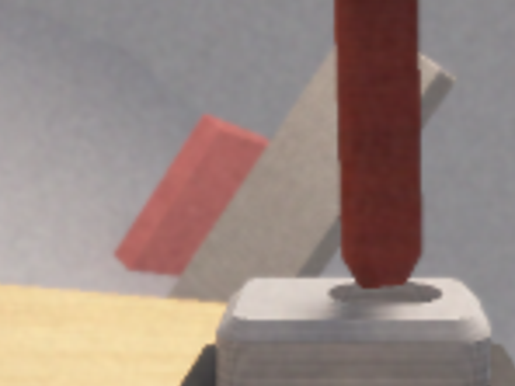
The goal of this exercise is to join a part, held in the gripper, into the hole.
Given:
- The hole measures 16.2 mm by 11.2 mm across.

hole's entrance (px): (385, 292)
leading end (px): (382, 283)
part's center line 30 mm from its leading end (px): (378, 62)
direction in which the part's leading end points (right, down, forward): [0.03, 0.99, 0.17]
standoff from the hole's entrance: 2.0 mm
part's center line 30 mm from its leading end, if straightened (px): (384, 63)
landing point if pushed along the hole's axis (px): (382, 297)

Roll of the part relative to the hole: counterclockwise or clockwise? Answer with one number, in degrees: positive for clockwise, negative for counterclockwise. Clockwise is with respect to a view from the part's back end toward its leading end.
-25

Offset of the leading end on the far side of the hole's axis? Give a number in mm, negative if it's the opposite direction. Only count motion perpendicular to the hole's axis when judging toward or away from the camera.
-2.2
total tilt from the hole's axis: 3°
